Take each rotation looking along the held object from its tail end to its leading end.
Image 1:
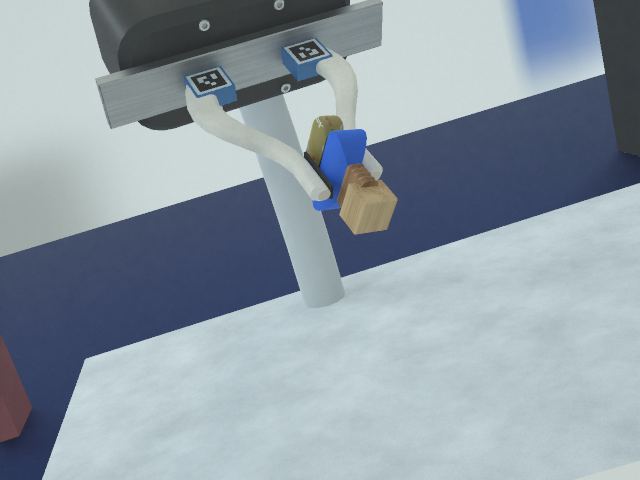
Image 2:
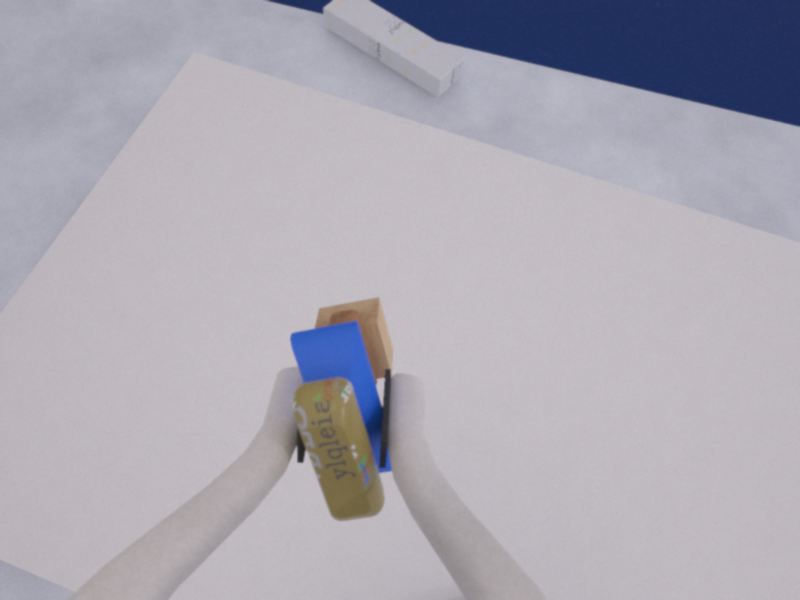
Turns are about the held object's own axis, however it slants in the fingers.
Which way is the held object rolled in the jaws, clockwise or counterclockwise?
Counterclockwise
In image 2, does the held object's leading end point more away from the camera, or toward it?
Away
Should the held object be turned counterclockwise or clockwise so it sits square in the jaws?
Clockwise
